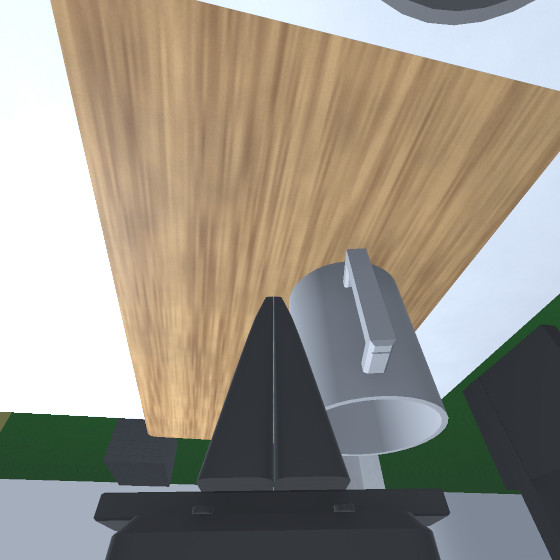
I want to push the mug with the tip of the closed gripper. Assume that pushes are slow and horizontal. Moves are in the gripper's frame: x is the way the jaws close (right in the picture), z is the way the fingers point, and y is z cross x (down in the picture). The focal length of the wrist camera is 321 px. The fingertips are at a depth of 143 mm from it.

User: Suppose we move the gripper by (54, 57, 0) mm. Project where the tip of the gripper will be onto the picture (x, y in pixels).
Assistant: (368, 368)

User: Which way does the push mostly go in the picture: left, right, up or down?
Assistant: right

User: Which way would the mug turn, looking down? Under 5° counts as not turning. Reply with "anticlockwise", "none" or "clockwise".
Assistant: clockwise

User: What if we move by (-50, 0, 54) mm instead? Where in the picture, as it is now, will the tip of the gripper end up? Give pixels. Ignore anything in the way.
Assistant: (185, 230)

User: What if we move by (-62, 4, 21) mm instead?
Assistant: (148, 275)

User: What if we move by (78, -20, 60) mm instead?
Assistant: (417, 194)

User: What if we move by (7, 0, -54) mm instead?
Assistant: (294, 425)
